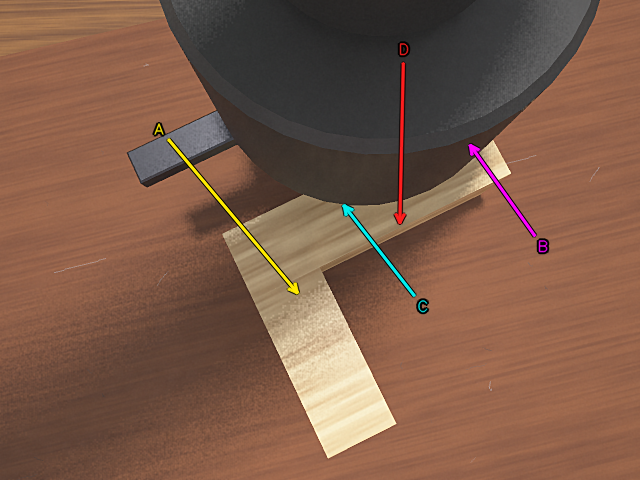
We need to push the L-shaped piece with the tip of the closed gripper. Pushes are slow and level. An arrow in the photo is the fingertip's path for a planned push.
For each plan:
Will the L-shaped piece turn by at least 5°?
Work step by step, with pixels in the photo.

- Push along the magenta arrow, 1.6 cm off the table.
Center of mass: (349, 263)
Path: (534, 235) to (470, 145)
Looking along the push, its line passes 5.6 cm right of the center of mass.
Pushing on the right turns it counterclockwise.
Answer: Yes.
